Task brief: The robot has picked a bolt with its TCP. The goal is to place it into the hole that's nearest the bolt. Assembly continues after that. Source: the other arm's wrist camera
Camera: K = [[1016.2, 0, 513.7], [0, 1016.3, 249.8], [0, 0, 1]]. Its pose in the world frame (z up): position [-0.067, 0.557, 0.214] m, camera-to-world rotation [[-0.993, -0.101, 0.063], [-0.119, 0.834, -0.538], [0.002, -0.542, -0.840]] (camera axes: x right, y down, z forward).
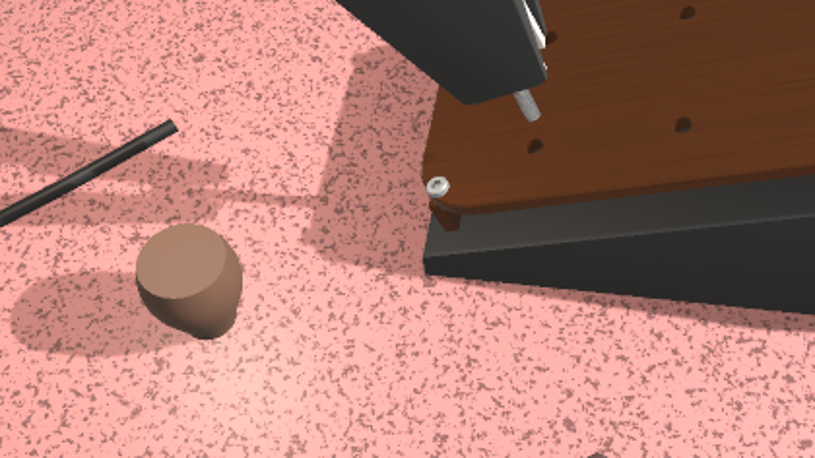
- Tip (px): [533, 116]
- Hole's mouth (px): [534, 146]
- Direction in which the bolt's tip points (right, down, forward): [0.35, 0.54, 0.76]
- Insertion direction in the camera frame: [0.35, 0.54, 0.76]
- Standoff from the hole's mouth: 7.3 mm
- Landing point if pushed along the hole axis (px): [545, 139]
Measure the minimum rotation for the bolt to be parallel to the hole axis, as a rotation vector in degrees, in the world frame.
[0, 0, 0]
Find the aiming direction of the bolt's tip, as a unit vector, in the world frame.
[-0.35, 0.00, -0.94]
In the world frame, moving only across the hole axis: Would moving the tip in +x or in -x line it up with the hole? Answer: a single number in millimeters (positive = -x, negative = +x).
-2.1
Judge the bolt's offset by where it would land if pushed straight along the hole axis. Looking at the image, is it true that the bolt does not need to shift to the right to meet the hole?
Yes
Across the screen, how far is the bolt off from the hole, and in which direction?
2.7 mm to the right
